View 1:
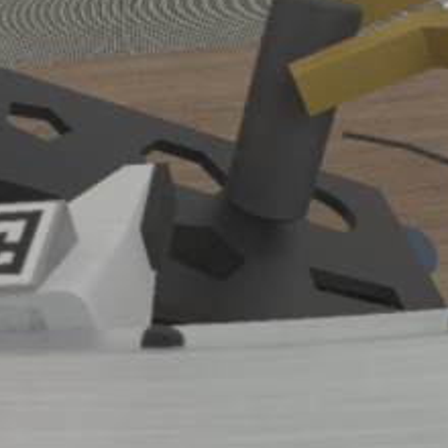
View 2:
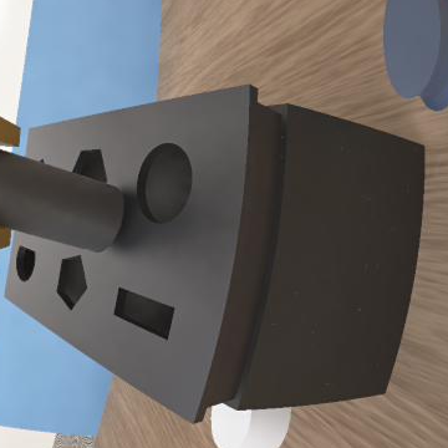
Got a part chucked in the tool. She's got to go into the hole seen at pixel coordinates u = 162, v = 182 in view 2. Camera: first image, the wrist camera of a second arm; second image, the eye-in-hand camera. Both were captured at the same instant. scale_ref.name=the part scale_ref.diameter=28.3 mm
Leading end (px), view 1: (265, 204)
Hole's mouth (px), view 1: (319, 206)
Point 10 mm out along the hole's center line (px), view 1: (332, 183)
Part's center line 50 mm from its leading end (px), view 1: (303, 57)
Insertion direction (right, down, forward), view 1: [-0.45, 0.82, 0.37]
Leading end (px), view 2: (107, 220)
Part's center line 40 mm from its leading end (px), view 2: (18, 193)
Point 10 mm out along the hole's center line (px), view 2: (142, 178)
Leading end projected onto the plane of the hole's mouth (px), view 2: (113, 220)
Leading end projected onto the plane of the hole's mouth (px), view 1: (261, 212)
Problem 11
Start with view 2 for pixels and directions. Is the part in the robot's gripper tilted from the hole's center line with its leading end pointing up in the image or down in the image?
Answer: Down
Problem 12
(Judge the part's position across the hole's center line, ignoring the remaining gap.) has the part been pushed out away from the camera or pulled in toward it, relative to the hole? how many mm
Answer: pushed out away from the camera, 26.2 mm
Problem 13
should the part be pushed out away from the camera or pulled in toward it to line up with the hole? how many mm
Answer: pulled in toward the camera, 26.2 mm
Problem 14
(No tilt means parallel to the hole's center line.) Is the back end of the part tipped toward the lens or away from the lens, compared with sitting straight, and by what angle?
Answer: Away from the lens, 10°
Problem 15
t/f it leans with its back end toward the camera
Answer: false
